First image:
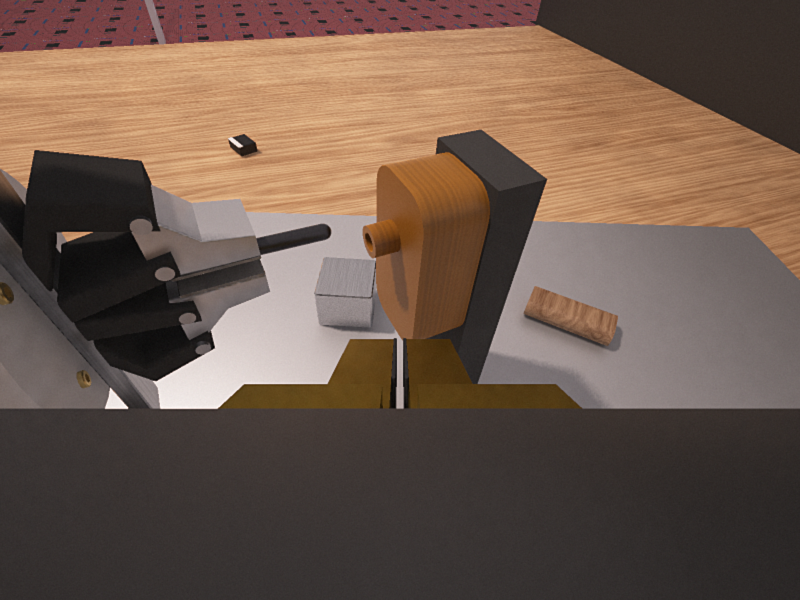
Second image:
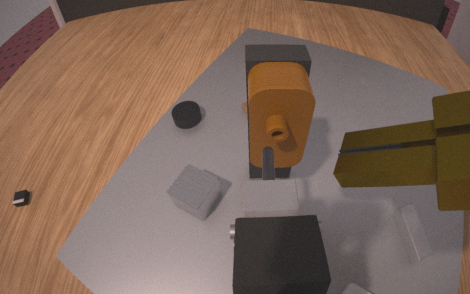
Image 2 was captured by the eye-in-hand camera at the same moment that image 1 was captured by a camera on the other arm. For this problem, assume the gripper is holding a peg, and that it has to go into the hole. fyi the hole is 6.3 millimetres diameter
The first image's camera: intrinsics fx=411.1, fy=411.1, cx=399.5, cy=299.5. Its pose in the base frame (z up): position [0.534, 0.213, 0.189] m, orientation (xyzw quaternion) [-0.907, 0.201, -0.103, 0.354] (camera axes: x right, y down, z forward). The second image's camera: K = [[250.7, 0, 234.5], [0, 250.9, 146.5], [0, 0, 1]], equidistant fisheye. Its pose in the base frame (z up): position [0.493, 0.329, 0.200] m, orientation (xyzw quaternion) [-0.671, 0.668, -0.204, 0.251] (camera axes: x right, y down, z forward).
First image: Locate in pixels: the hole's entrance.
(368, 242)
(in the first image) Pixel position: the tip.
(330, 230)
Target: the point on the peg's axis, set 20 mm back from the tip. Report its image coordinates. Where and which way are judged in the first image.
(270, 243)
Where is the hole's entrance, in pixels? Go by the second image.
(277, 135)
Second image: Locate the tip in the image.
(267, 147)
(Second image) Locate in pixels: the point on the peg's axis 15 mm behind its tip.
(268, 174)
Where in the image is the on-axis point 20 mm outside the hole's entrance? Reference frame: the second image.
(280, 167)
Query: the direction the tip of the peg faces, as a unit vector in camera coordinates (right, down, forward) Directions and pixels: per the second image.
[0.04, -0.79, 0.61]
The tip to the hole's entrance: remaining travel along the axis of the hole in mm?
11.1 mm
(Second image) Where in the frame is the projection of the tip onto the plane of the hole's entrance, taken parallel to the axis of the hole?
(266, 130)
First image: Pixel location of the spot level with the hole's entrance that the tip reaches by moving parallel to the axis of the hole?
(361, 222)
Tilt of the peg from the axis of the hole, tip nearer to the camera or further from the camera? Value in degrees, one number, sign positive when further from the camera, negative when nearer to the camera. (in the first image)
-1
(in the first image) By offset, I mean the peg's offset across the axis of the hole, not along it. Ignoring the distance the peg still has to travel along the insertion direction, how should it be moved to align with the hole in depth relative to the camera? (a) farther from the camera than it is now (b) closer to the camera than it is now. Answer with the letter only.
b
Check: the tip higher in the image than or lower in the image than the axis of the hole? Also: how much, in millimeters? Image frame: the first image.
higher, 7.0 mm
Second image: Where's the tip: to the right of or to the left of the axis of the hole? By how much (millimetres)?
left, 5.5 mm
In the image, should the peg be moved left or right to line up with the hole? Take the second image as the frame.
Right
